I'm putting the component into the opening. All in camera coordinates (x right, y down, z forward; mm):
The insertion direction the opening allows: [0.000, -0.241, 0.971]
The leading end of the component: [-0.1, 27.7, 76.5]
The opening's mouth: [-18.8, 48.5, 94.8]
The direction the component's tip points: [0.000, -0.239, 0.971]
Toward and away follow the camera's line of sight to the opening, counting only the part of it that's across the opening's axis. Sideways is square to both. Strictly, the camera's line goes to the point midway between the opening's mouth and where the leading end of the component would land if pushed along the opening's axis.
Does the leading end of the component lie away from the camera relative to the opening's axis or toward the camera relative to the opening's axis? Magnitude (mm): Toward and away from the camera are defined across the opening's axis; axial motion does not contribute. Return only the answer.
27.3 mm toward

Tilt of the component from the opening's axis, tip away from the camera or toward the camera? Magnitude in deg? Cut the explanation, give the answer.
0°

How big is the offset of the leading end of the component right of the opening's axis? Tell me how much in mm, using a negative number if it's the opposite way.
14.5
